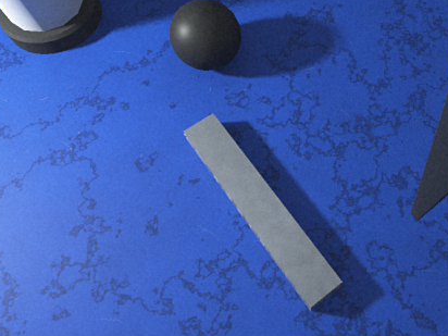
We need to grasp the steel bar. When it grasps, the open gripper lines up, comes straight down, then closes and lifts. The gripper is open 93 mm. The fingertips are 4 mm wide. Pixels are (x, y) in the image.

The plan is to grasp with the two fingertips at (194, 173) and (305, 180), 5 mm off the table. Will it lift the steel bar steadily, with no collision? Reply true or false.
false
